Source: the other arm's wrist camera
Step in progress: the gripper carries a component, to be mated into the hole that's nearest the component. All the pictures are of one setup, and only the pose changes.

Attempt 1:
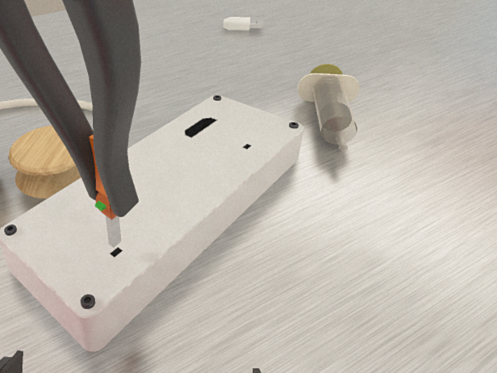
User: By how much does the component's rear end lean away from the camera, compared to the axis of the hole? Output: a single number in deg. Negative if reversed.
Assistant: 0
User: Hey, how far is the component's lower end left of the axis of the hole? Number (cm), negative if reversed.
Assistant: 0.0
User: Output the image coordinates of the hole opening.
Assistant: (116, 252)
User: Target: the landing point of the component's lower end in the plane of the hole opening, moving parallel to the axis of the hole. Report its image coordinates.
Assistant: (116, 252)

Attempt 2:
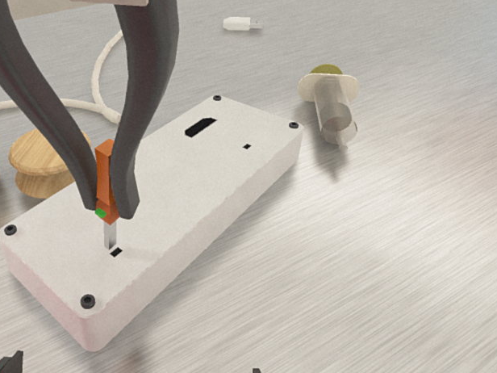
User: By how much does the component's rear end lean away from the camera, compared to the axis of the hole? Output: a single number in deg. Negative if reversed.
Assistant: -5
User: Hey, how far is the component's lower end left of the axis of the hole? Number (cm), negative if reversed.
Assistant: 0.2
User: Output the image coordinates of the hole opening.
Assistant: (116, 252)
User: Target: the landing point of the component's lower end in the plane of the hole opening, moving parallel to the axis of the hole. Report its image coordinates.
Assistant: (110, 249)

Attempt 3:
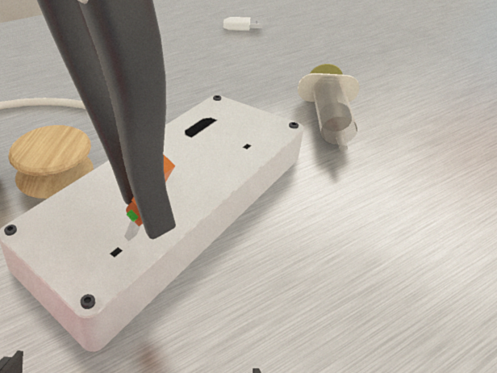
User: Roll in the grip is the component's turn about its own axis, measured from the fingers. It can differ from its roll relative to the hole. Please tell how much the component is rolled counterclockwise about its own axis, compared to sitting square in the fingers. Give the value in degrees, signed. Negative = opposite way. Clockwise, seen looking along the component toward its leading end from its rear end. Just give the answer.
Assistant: 21
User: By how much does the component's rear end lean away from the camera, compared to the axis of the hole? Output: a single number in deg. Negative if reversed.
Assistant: -20
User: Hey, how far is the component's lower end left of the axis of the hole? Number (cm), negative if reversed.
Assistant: -0.6
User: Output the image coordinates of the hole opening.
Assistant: (116, 252)
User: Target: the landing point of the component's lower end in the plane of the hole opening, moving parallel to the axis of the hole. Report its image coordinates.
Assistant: (131, 247)

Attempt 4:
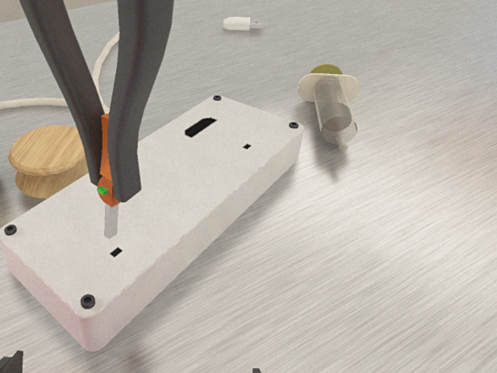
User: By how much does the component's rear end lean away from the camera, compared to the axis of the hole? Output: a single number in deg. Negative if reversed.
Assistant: 5
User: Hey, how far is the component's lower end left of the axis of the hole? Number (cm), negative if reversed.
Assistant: 0.1
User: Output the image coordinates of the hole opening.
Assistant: (116, 252)
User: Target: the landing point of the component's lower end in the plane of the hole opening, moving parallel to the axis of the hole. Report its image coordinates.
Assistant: (112, 254)

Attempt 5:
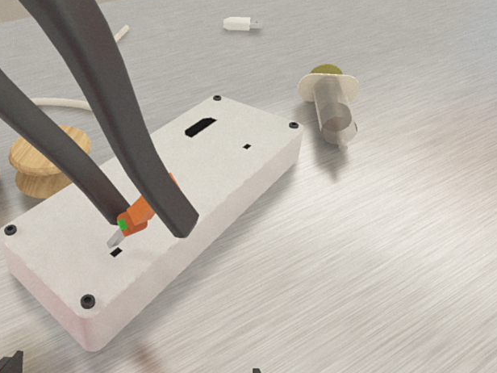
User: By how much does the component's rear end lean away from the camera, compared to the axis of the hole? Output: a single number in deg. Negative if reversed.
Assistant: -23
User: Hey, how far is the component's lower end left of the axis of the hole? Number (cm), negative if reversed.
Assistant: 0.1
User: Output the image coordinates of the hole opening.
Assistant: (116, 252)
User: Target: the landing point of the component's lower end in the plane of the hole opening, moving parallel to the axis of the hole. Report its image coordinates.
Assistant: (112, 250)

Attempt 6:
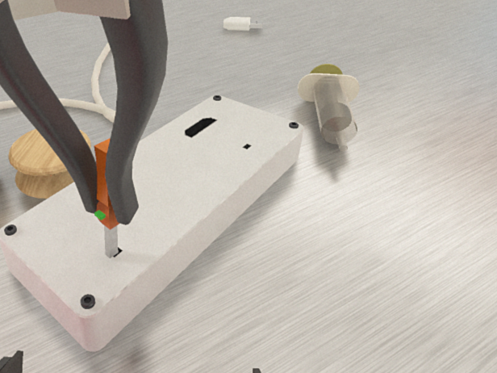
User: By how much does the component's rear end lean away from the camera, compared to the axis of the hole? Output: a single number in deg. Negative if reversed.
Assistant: 3
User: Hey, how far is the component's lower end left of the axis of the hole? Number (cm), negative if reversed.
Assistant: 0.2
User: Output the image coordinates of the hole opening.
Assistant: (116, 252)
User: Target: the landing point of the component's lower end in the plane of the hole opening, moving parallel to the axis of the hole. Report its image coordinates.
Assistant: (111, 254)

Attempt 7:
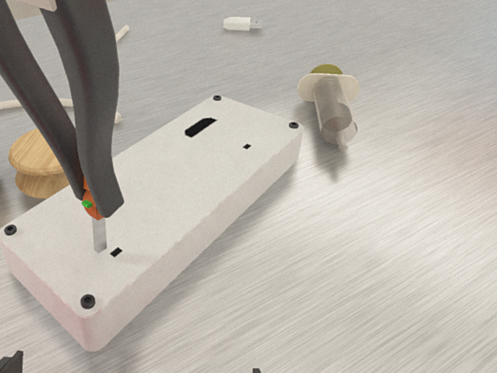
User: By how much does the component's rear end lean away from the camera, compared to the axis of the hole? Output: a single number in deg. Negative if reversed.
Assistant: 11
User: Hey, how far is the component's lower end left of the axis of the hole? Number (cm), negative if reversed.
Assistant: 0.6
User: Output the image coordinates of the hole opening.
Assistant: (116, 252)
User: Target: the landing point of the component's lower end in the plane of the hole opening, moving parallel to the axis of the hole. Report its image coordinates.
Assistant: (101, 254)

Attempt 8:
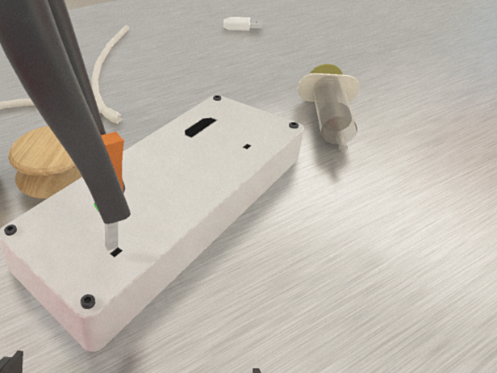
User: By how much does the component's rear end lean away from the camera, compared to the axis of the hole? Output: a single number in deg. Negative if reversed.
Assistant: 1
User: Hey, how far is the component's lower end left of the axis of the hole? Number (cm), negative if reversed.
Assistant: 0.2
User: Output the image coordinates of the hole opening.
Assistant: (116, 252)
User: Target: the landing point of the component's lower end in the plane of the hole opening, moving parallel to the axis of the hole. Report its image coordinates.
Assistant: (112, 253)
